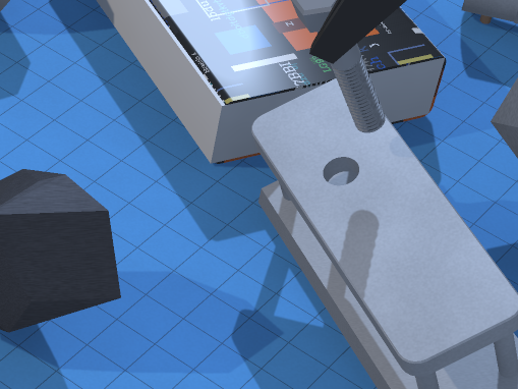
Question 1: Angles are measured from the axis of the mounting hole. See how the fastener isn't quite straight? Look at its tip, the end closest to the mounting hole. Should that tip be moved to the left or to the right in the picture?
Left

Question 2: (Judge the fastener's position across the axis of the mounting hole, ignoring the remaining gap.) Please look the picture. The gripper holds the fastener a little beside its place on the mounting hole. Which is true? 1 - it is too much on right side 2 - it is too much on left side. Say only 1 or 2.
1

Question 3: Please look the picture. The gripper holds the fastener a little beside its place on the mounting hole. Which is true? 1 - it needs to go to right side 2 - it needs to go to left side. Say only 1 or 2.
2

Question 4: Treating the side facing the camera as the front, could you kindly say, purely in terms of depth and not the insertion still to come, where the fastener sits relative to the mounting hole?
Behind it

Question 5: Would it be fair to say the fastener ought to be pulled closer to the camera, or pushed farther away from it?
pulled

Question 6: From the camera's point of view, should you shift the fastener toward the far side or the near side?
The near side
